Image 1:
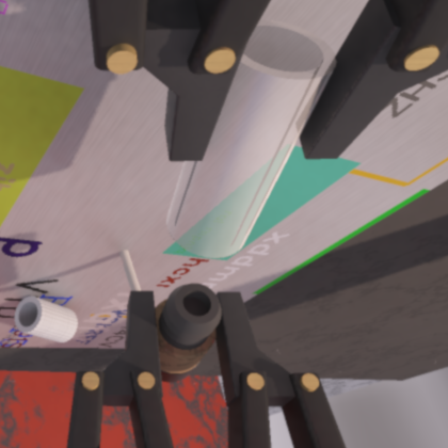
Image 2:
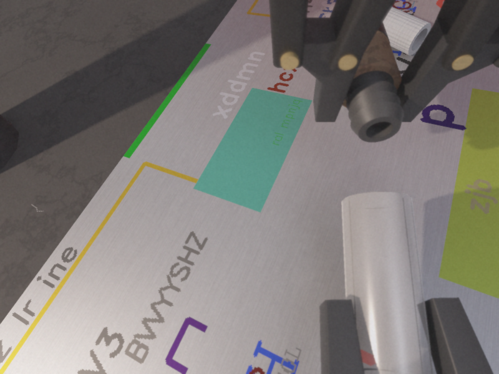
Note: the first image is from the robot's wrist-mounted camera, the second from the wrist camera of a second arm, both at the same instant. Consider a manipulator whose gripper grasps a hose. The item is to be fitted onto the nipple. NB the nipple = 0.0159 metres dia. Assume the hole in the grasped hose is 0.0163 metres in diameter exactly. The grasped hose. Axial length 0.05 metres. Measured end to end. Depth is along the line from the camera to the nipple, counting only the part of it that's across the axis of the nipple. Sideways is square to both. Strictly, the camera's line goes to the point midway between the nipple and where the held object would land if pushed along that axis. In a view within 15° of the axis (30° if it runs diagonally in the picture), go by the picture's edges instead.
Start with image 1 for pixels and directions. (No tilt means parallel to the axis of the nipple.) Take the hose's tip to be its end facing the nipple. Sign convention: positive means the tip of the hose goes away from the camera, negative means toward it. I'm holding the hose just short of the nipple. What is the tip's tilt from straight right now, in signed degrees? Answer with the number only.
-11
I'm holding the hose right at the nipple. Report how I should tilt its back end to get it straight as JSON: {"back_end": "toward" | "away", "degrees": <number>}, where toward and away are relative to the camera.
{"back_end": "toward", "degrees": 11}
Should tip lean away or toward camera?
away
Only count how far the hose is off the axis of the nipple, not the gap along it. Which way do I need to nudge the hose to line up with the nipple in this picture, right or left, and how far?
Right, 7 mm
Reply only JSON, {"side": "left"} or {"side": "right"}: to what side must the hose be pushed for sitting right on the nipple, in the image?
{"side": "right"}
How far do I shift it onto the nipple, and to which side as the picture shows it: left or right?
7 mm to the right
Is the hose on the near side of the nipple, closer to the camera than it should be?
No
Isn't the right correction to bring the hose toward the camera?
Yes
